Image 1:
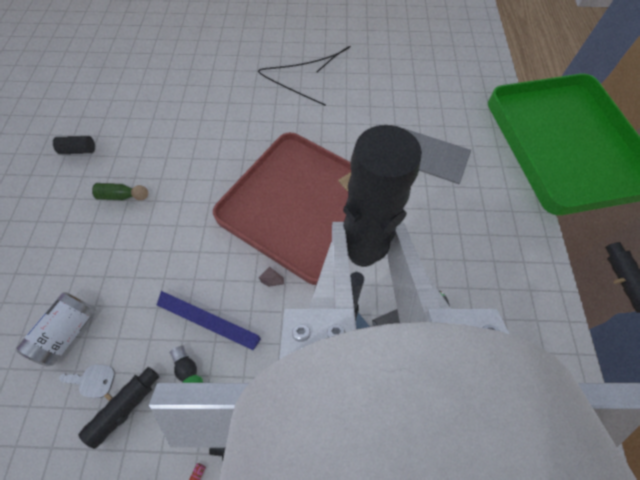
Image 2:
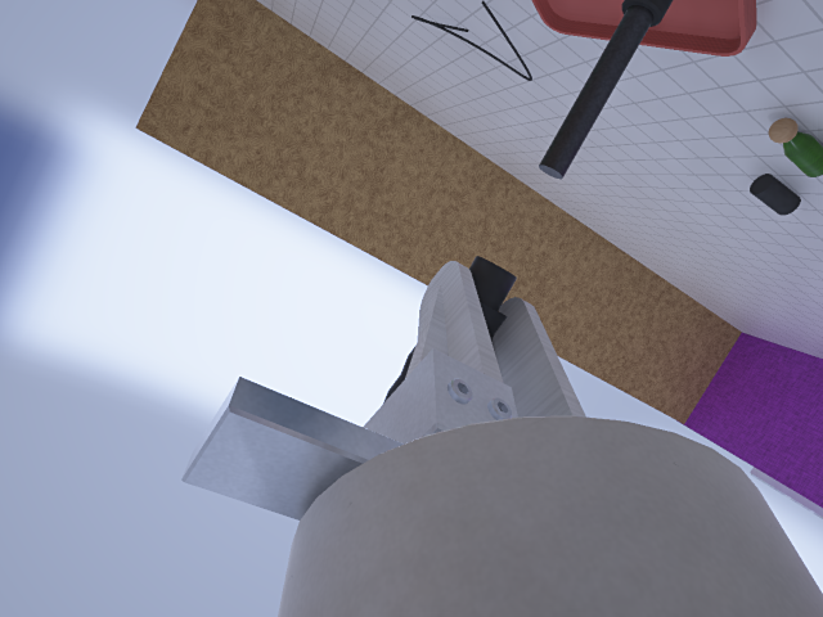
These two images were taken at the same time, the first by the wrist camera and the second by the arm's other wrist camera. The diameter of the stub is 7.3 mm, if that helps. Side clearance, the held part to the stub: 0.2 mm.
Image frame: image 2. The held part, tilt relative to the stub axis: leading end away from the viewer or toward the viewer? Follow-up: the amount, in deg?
0 degrees
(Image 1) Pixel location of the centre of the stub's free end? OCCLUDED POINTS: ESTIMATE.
[356, 278]
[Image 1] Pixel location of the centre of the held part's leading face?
[363, 252]
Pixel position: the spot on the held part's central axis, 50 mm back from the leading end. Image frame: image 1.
[381, 178]
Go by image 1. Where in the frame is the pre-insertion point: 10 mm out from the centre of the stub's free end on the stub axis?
[358, 270]
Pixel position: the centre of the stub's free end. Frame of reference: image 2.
[550, 172]
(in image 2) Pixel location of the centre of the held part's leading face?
[496, 266]
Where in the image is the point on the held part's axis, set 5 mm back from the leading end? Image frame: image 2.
[487, 282]
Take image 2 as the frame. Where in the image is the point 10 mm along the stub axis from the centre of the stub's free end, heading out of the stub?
[531, 205]
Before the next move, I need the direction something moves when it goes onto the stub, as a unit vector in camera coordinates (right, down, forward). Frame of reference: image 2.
[0.49, -0.87, -0.09]
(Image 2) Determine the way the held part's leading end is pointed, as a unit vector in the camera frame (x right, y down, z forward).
[0.48, -0.87, -0.09]
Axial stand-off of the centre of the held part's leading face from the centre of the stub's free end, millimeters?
28.9 mm
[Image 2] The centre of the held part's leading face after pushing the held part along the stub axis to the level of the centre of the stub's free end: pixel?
[550, 172]
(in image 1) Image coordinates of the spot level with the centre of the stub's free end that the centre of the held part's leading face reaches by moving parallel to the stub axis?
[356, 278]
